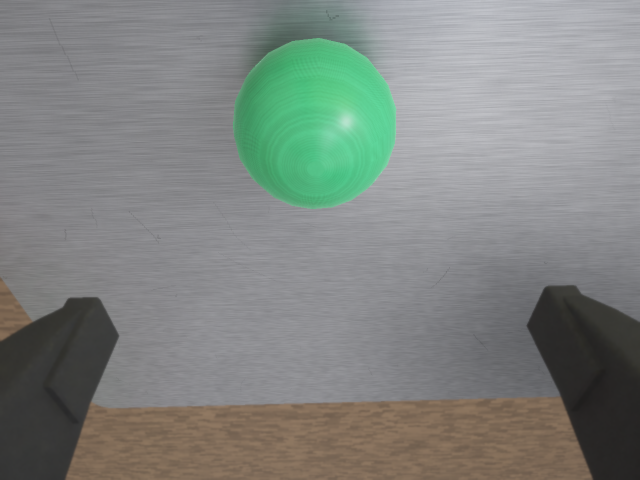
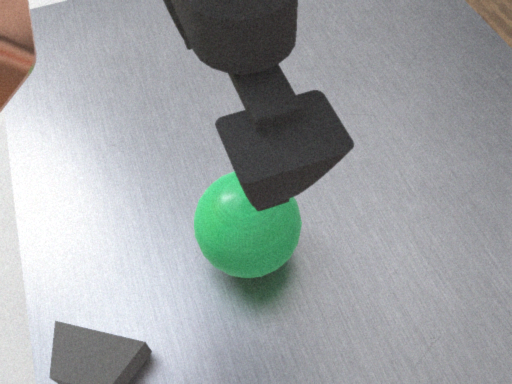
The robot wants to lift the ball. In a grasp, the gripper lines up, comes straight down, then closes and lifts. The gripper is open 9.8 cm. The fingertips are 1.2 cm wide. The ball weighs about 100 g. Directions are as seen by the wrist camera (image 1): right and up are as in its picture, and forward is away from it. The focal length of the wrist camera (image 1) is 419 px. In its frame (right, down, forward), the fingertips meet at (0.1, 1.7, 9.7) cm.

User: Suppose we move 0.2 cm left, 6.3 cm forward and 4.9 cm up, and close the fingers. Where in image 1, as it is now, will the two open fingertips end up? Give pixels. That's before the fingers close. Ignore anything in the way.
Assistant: (189, 157) and (445, 151)

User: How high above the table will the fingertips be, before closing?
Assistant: 5.8 cm

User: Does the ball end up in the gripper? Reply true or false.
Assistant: false
